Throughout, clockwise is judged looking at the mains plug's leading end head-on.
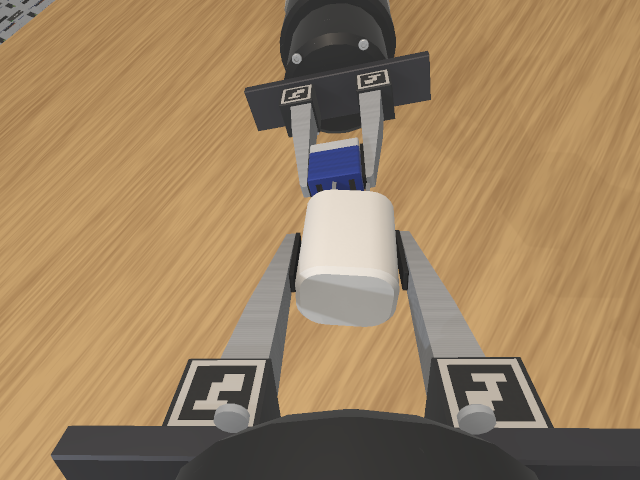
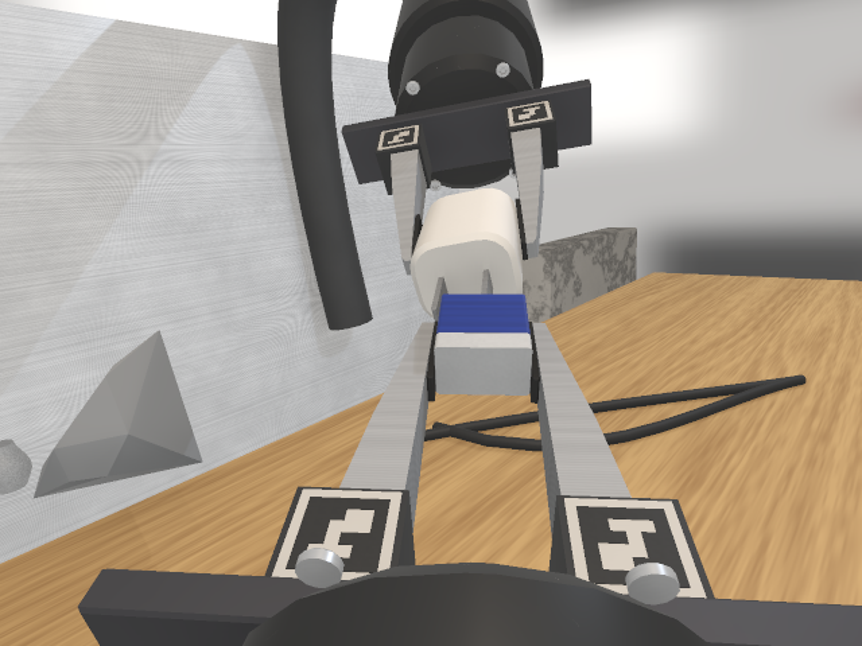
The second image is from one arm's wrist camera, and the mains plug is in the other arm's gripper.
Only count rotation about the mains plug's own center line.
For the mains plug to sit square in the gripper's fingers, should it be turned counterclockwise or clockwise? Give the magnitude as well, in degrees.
Clockwise, 3°
